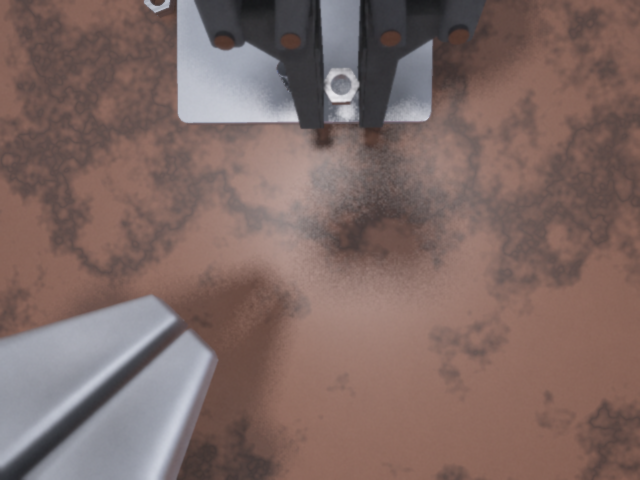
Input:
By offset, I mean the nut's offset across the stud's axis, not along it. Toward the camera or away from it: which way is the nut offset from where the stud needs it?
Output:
Toward

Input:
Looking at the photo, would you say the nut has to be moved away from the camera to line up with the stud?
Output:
Yes

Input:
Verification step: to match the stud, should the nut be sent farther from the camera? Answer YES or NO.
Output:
YES

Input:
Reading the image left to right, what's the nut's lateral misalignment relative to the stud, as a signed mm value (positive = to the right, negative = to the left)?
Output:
+14.6 mm

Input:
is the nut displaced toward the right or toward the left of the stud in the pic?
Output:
toward the right
